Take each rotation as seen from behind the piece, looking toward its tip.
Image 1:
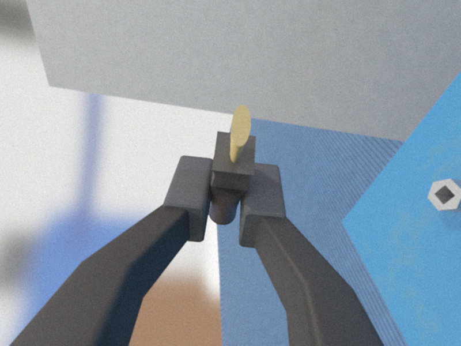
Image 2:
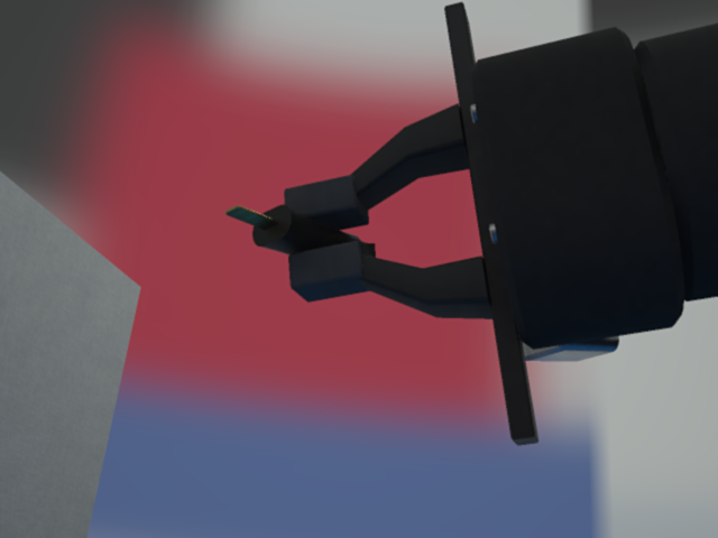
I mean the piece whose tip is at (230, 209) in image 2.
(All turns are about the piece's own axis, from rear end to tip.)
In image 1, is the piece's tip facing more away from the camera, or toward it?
away
